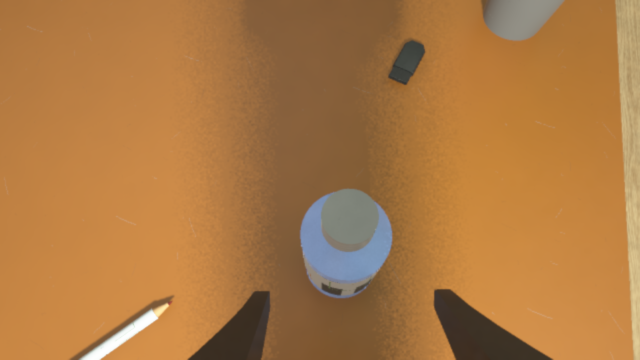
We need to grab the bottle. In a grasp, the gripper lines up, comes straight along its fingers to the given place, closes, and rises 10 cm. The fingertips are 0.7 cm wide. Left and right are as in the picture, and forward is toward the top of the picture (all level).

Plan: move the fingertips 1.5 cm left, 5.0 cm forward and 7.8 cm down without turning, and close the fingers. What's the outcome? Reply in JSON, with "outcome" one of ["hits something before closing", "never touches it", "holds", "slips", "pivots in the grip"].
{"outcome": "hits something before closing"}

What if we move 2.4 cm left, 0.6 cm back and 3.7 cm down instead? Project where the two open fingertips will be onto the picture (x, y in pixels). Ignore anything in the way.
(218, 325) and (351, 324)

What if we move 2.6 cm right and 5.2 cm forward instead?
(347, 154) and (491, 152)
